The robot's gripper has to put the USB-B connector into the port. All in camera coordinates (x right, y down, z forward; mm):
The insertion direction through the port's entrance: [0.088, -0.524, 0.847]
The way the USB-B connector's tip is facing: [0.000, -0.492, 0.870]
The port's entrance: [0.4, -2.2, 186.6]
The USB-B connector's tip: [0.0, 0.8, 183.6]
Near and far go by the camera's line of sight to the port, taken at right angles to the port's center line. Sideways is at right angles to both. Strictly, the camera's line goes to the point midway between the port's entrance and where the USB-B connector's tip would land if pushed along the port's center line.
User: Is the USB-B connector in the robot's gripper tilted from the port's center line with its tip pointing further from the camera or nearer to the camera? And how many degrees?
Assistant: 3 deg further
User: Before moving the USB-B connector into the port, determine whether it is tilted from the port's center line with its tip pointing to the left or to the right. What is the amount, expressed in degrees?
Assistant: 5 deg left
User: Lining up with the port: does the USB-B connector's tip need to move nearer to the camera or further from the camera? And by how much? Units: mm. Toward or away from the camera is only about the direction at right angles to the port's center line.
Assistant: 1.0 mm nearer
